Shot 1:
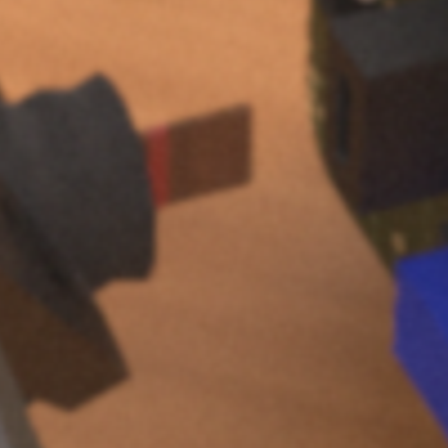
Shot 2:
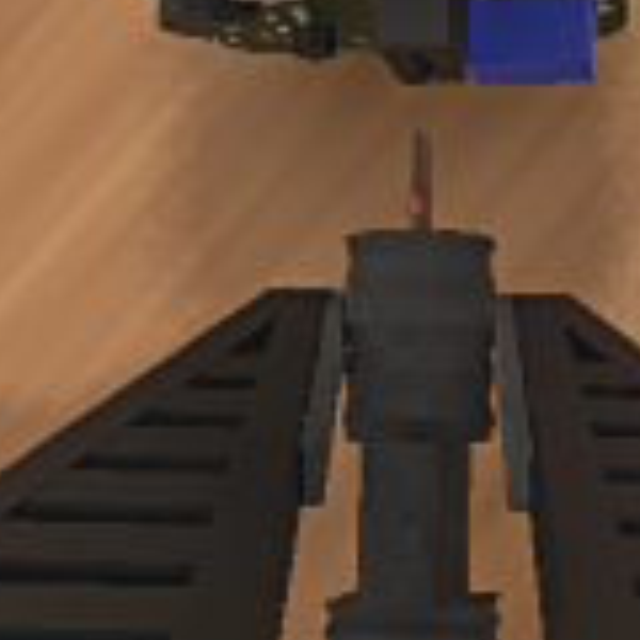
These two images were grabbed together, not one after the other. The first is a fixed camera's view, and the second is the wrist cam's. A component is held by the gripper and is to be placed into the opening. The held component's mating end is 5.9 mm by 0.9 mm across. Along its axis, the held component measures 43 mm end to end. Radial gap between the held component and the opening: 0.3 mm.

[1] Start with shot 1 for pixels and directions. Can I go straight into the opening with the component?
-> Yes. It's lined up and straight, so push it straight in.

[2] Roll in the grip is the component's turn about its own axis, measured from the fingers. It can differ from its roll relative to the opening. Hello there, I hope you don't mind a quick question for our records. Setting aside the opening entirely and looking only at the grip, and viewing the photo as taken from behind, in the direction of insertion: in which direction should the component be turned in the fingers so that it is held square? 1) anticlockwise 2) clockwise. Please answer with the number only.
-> 2

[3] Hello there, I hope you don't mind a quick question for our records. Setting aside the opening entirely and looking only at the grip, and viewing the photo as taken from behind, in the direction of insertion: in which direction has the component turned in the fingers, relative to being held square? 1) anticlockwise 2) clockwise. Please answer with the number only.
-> 1
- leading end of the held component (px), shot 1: x=249, y=143
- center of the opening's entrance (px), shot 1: x=342, y=119
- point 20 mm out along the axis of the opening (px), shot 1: x=14, y=204
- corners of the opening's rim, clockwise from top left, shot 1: x=339, y=68, x=350, y=84, x=346, y=170, x=335, y=154
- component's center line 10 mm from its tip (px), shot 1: x=85, y=186
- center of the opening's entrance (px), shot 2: x=423, y=65
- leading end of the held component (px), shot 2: x=421, y=138
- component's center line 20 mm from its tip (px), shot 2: x=418, y=403
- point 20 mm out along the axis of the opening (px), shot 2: x=418, y=325
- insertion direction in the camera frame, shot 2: [0.02, -0.98, 0.18]
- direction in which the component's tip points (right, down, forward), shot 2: [0.01, -0.98, 0.17]
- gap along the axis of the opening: 0.0058 m
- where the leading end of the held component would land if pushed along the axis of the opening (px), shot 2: x=423, y=65
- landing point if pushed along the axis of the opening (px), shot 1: x=342, y=119
